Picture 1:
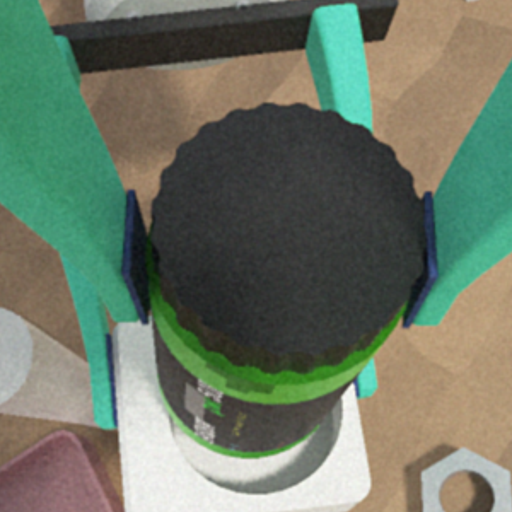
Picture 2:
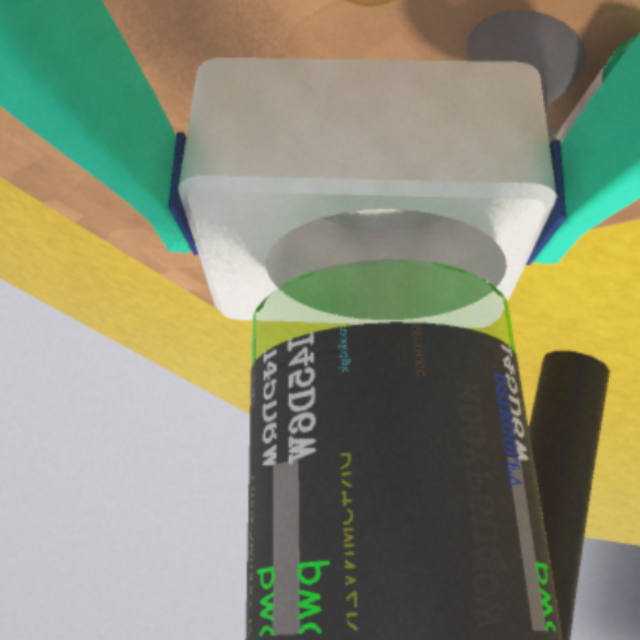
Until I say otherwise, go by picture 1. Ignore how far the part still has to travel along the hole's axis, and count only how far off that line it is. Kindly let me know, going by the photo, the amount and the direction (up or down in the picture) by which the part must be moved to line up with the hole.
Down, 7.0 mm

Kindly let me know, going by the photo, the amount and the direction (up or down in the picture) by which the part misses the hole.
Up, 7.0 mm

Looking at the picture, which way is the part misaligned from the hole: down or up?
Up

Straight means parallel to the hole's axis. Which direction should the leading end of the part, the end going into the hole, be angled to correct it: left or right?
right

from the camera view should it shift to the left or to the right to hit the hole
to the right

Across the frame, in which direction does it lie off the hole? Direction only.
left
